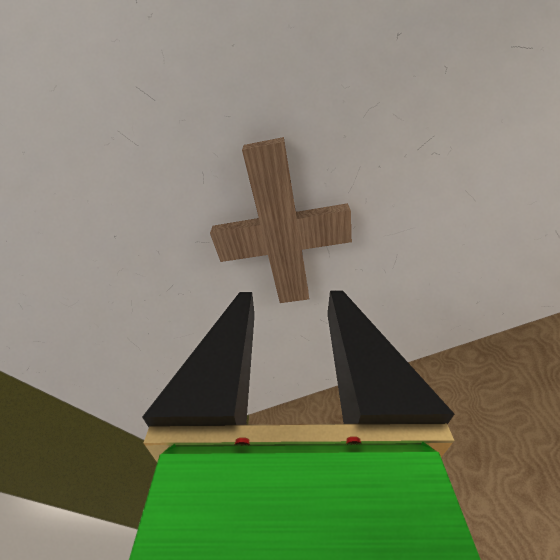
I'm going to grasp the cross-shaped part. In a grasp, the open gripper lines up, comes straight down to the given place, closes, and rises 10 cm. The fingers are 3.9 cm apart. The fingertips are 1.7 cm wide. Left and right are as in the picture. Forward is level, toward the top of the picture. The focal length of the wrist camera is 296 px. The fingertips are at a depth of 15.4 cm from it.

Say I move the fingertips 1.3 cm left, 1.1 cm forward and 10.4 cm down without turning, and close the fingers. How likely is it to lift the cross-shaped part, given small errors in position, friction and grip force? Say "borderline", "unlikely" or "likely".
borderline

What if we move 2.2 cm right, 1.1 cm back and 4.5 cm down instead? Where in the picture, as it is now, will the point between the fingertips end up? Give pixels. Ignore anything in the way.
[321, 268]

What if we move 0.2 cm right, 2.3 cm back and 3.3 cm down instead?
[292, 293]

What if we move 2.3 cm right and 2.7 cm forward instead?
[341, 259]

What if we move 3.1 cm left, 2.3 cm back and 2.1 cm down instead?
[238, 306]

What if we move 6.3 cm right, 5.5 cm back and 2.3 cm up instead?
[398, 400]

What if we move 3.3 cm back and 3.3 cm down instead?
[288, 305]

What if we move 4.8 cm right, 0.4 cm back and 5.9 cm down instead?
[358, 247]

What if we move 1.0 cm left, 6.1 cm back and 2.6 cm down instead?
[274, 339]
